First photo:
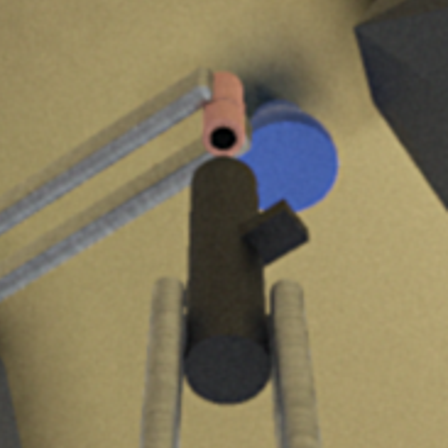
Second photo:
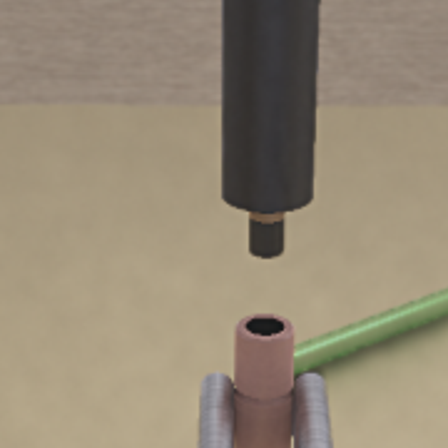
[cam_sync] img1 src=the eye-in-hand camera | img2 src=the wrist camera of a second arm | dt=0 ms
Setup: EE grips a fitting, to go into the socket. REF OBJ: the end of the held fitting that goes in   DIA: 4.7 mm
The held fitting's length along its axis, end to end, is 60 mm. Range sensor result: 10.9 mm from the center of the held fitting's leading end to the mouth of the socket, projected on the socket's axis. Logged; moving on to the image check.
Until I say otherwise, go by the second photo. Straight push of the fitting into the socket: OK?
Yes. It's lined up and straight, so guide it straight in.
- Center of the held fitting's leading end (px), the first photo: [223, 165]
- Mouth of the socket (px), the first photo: [223, 138]
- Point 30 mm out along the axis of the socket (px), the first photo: [224, 218]
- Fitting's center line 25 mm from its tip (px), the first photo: [225, 237]
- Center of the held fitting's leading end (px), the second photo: [266, 251]
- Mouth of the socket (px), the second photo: [264, 326]
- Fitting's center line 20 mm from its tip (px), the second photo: [269, 103]
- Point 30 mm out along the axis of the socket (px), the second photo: [269, 110]
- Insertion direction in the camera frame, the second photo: [-0.01, 0.92, 0.40]
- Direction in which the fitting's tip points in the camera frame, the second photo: [-0.01, 0.92, 0.40]
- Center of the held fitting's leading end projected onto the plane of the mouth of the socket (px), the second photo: [264, 326]
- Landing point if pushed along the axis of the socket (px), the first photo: [223, 138]
